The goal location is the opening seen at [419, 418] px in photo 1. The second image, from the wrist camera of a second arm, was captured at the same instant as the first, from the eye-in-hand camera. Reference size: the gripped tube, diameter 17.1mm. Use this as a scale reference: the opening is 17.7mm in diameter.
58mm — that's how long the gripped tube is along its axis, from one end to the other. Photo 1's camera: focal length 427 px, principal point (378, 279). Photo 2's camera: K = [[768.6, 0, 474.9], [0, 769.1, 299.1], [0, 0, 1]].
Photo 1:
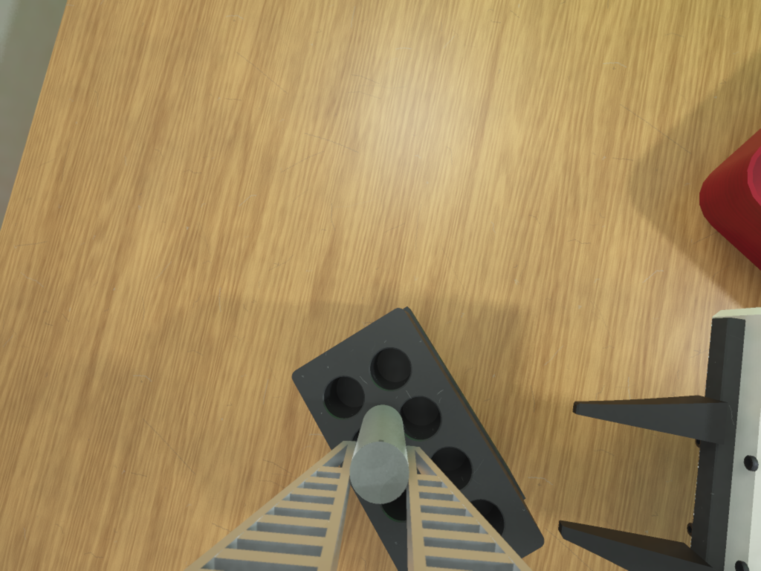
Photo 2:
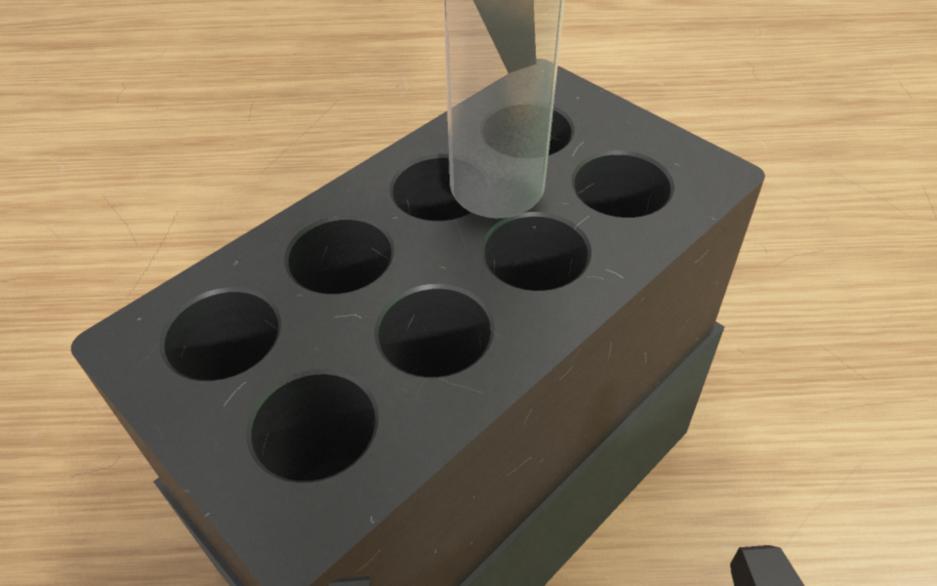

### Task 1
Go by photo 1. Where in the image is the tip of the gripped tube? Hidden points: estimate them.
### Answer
(382, 425)
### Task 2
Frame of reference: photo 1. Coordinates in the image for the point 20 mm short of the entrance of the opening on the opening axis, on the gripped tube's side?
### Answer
(418, 430)
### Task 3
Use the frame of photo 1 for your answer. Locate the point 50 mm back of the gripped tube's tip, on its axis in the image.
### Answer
(380, 463)
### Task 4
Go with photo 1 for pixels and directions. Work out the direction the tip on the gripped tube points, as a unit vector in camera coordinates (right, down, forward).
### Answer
[0.03, 0.11, 0.99]
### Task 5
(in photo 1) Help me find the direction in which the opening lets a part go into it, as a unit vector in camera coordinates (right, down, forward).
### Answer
[0.12, 0.10, 0.99]
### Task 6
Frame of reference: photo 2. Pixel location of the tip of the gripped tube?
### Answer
(497, 186)
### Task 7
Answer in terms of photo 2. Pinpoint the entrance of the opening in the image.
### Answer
(536, 249)
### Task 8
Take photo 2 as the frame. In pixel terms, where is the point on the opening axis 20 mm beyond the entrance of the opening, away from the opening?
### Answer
(541, 156)
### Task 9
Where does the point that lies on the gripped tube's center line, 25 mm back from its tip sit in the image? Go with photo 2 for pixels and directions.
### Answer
(501, 72)
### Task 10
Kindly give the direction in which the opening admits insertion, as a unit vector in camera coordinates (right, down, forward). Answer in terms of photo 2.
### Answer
[0.02, 0.65, 0.76]
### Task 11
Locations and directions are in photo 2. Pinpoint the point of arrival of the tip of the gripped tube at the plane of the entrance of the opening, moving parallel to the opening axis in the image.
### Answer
(497, 193)
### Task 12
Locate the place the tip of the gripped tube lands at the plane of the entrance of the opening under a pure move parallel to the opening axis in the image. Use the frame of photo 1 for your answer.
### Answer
(383, 424)
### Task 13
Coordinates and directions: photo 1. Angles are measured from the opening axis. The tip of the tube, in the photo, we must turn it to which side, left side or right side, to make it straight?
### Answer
right
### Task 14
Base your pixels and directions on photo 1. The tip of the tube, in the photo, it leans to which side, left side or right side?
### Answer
left
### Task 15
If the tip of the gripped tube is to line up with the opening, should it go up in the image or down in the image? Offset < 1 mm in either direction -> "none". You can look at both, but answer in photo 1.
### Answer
up
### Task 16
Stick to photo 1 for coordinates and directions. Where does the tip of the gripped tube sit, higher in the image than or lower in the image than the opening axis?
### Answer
lower
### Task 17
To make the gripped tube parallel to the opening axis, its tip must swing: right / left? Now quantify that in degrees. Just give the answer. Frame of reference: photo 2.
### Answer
right, 2°
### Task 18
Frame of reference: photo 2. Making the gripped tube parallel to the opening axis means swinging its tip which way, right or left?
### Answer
right
